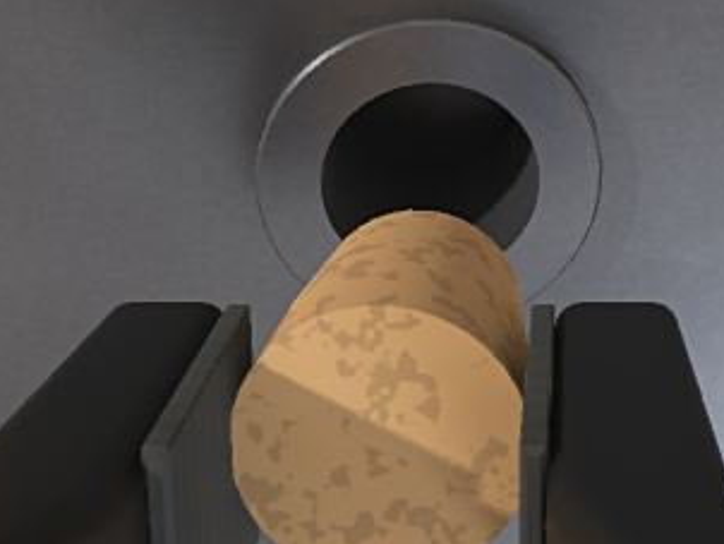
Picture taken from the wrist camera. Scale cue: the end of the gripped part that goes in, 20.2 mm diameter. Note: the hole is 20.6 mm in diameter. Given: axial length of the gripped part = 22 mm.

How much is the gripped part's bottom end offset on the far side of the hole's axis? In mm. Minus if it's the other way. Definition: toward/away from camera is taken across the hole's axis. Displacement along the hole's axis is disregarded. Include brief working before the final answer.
Leading end at (419, 306), hole at (431, 183)
Gap along the axis ≈ 11.9 mm
Pushed straight in, it lands at (421, 236)
Its miss has a component of 53.1 px farther from the camera
Scale that way ≈ 9.4 px/mm
Offset = 53.1 / 9.4 = 5.6 mm
Answer: 5.6
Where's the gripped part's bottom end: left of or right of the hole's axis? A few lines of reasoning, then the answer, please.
Leading end at (419, 306), hole at (431, 183)
Gap along the axis ≈ 11.9 mm
Pushed straight in, it lands at (421, 236)
Its miss has a component of 8.6 px left
Scale that way ≈ 10.58 px/mm
Offset = 8.6 / 10.58 = 0.8 mm
Answer: Left
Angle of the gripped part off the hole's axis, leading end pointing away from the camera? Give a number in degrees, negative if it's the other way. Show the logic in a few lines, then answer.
If it were straight, the gripped part would be seen about 33° from end-on
It's seen about 26° from end-on
Its rear end leans 33 - 26 = 7° closer to the camera, so its leading end points farther from the camera
Answer: 7
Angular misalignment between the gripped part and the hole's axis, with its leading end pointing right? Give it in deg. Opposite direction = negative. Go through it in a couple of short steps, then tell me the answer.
Leading end at (419, 306)
20 mm back along its center line: (385, 429)
If it were straight, that would be at (415, 460)
The difference has a component of 30.7 px left
At about 13.92 px/mm, that's 30.7 / 13.92 = 2.2 mm
Its rear end leans asin(2.2 / 20) = 6° that way, so its leading end points right
Answer: 6
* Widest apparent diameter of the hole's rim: 219 px
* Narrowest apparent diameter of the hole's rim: 195 px
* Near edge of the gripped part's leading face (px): (423, 210)
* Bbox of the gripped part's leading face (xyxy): [319, 210, 520, 399]
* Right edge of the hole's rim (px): (539, 183)
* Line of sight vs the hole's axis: 28°
